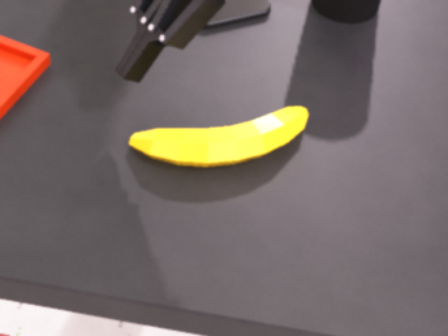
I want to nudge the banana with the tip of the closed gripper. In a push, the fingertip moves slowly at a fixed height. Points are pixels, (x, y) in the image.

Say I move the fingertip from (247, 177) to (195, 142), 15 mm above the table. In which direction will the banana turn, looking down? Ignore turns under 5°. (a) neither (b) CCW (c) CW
c
